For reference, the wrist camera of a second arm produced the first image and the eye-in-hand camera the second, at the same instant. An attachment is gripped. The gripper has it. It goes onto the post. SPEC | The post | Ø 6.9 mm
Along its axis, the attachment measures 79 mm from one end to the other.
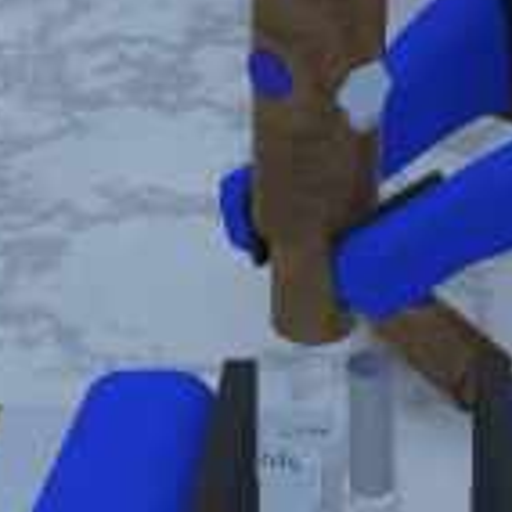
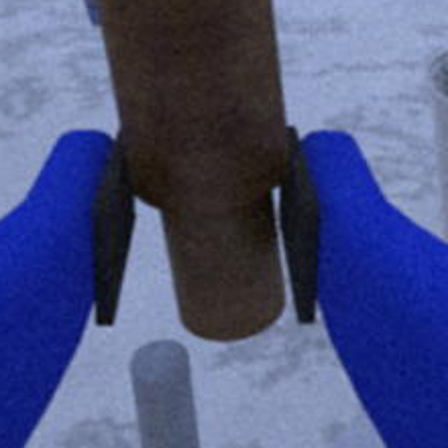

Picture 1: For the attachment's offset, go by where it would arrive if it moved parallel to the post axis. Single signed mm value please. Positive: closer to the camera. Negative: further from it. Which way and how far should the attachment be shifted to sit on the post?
5.0

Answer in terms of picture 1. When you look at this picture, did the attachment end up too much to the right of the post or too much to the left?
left

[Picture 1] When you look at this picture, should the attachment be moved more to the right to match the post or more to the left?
right

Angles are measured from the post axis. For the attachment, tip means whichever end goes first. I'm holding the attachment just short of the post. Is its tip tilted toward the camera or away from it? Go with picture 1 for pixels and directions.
Away from the camera.

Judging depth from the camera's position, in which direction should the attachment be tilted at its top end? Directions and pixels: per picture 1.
Away from the camera's position

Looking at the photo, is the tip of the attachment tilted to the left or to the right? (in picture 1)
To the left.

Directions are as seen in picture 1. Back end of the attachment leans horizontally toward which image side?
Right

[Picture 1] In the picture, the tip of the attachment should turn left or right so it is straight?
right
